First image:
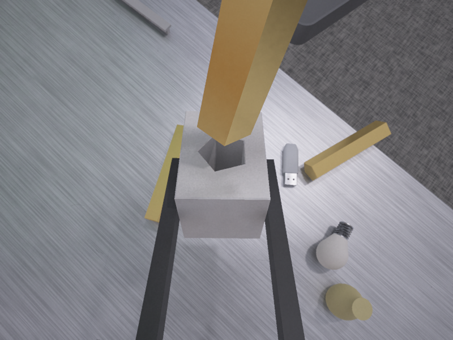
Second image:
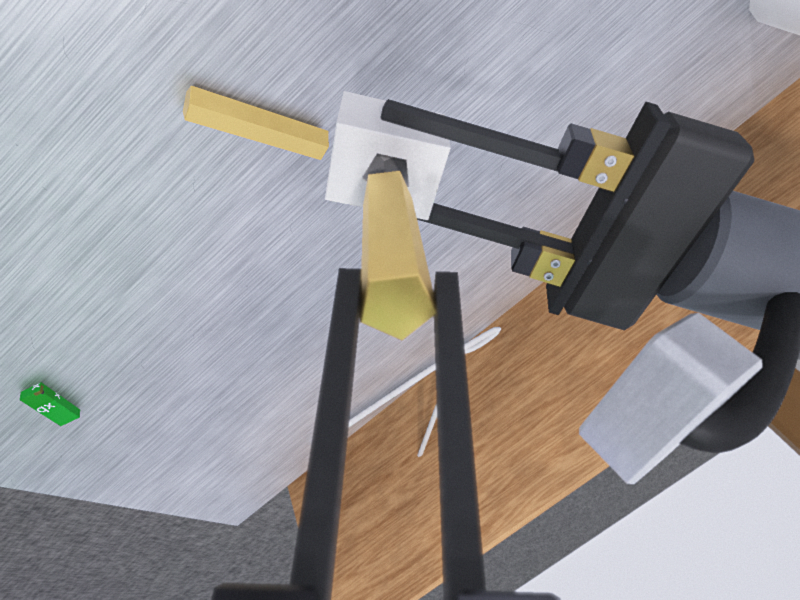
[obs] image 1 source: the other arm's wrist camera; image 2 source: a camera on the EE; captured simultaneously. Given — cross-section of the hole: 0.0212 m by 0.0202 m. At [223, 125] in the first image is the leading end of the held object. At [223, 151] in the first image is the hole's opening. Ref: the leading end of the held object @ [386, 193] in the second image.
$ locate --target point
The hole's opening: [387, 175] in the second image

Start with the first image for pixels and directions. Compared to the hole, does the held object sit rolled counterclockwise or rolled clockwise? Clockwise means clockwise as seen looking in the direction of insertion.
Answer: counterclockwise
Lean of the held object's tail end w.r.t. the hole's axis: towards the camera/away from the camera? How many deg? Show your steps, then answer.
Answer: Leading end at [223, 125]
30 mm back along its center line: [244, 57]
If it were straight, that would be at [224, 54]
The difference has a component of 0.4 px towards the camera
At about 1.88 px/mm, that's 0.4 / 1.88 = 0.2 mm
Its tail end leans asin(0.2 / 30) = 0° that way
Answer: 0°
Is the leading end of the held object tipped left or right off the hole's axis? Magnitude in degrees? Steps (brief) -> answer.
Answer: Leading end at [223, 125]
30 mm back along its center line: [244, 57]
If it were straight, that would be at [224, 54]
The difference has a component of 19.5 px right
At about 3.26 px/mm, that's 19.5 / 3.26 = 6.0 mm
Its tail end leans asin(6.0 / 30) = 12° that way, so its leading end points left
Answer: left, 12°
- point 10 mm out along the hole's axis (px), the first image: [223, 135]
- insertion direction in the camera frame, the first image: [-0.02, 0.59, 0.81]
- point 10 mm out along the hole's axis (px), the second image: [386, 186]
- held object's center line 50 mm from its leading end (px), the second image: [391, 240]
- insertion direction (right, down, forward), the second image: [0.00, -0.66, 0.75]
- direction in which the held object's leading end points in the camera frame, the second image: [-0.05, -0.50, 0.86]
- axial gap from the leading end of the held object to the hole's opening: 15.8 mm
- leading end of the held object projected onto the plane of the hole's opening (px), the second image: [387, 175]
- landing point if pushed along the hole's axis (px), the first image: [223, 151]
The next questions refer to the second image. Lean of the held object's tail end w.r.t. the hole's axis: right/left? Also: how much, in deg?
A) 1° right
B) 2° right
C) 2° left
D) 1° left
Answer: B
